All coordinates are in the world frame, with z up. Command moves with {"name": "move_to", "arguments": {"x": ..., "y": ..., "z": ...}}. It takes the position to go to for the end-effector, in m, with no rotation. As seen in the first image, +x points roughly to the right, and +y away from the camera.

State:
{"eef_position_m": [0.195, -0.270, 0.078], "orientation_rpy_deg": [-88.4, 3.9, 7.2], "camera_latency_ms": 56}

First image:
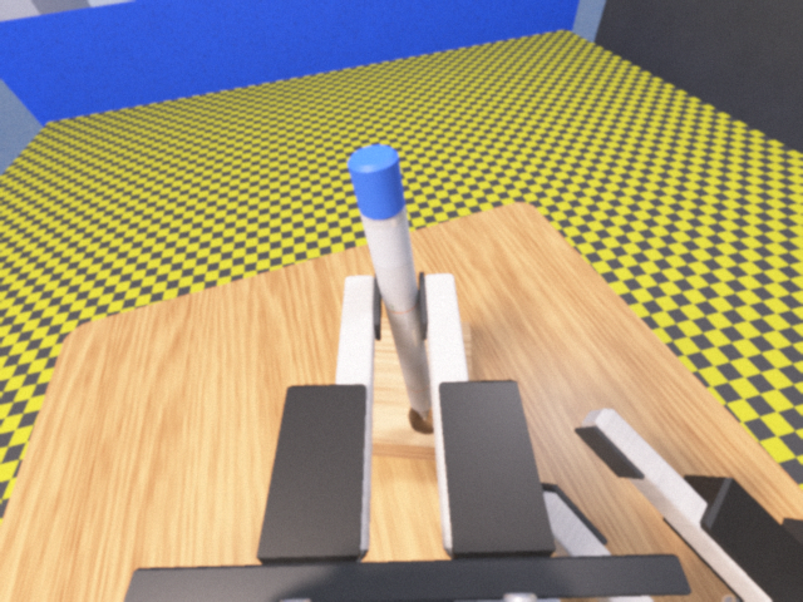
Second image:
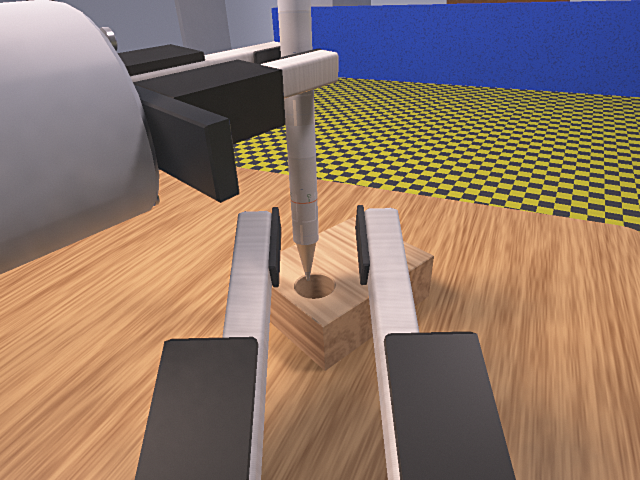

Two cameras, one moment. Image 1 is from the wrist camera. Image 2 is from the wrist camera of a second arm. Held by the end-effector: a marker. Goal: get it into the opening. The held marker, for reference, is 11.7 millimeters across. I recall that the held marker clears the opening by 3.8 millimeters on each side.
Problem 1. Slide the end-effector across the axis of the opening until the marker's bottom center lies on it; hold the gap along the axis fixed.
{"name": "move_to", "arguments": {"x": 0.195, "y": -0.266, "z": 0.078}}
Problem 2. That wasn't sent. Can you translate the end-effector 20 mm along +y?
{"name": "move_to", "arguments": {"x": 0.195, "y": -0.250, "z": 0.078}}
